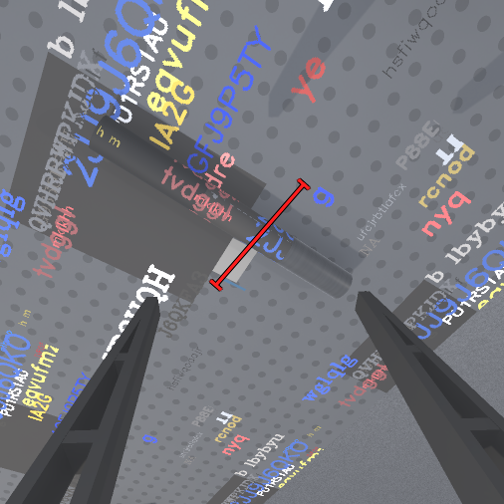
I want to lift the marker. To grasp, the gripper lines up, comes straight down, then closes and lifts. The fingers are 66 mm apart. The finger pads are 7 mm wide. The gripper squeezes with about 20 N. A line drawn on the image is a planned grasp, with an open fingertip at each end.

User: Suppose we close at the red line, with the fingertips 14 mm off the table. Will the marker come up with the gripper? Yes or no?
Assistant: No
